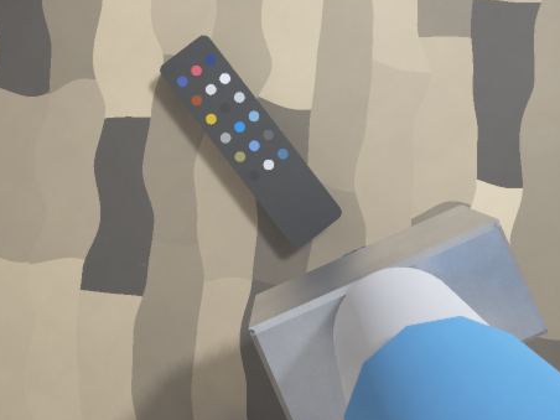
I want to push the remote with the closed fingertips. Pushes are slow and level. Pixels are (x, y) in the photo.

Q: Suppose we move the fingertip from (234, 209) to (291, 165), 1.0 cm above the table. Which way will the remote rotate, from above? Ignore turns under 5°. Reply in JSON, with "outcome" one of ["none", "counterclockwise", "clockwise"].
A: {"outcome": "counterclockwise"}
